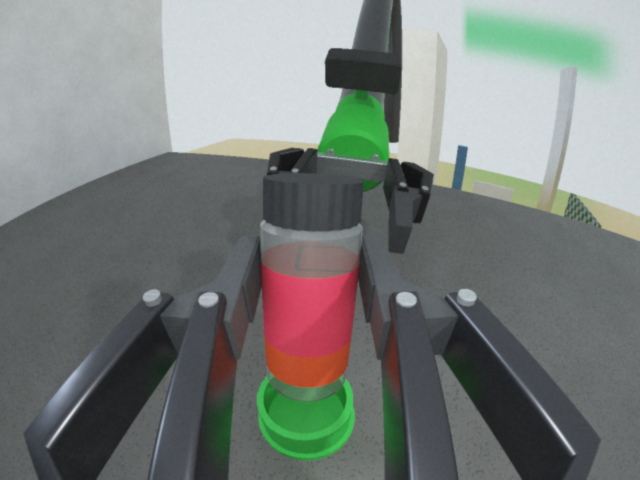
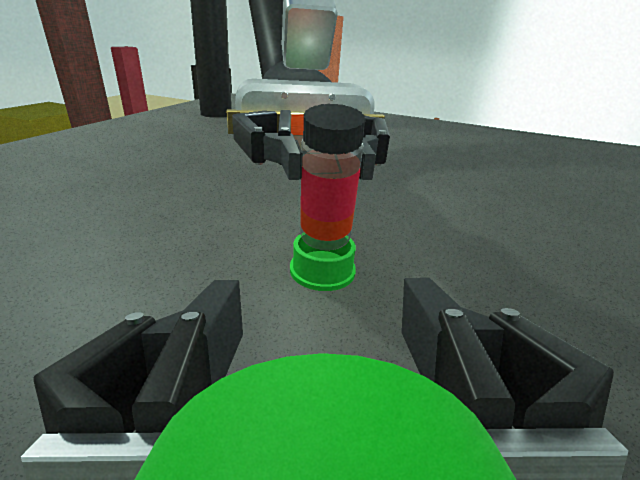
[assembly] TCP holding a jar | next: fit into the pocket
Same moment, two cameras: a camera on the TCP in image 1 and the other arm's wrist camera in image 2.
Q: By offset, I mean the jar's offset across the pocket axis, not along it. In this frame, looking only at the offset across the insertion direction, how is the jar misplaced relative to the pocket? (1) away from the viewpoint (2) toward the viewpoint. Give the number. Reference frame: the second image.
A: 2

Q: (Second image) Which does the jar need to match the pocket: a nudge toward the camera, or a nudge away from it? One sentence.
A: It needs a nudge away from the camera.

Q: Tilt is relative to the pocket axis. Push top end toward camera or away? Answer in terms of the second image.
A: away

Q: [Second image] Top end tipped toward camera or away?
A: toward

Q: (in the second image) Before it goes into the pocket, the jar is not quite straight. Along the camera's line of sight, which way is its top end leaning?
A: Toward the camera
